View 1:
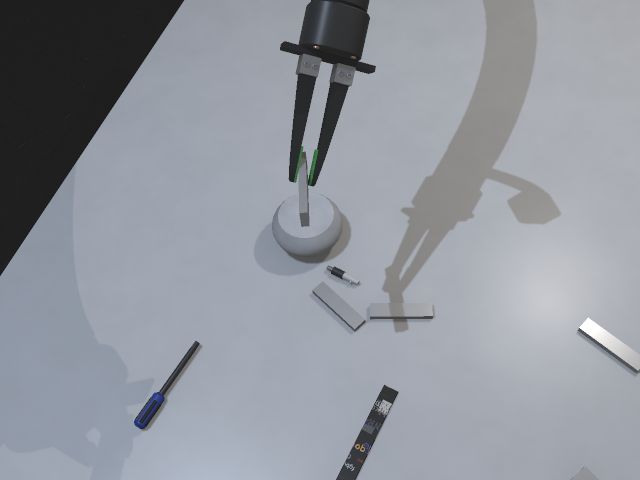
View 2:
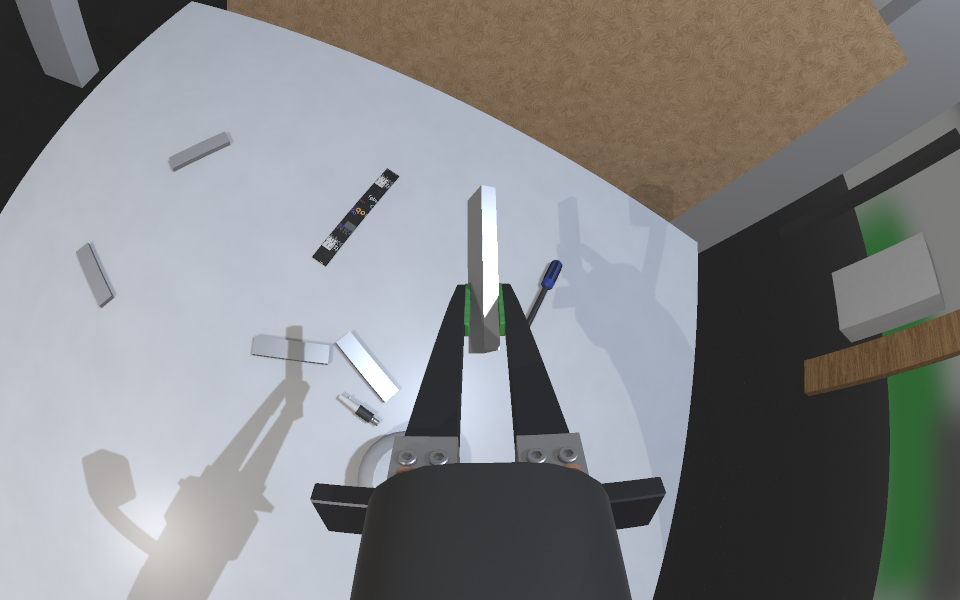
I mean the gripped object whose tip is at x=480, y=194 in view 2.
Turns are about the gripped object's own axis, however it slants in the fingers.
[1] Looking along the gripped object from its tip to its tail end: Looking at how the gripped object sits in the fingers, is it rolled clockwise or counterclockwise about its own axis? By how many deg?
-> counterclockwise, 23.1°
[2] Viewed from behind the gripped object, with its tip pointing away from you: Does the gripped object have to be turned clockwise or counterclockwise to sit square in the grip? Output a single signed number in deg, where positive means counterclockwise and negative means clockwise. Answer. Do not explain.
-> 23.1
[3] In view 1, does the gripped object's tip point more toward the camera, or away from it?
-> toward
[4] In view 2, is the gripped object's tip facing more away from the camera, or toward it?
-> away
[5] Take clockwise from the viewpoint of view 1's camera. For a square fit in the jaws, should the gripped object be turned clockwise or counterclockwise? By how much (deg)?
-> clockwise, 23.1°
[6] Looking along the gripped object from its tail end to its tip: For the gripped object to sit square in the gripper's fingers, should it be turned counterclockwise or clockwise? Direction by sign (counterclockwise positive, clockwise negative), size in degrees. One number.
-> 23.1
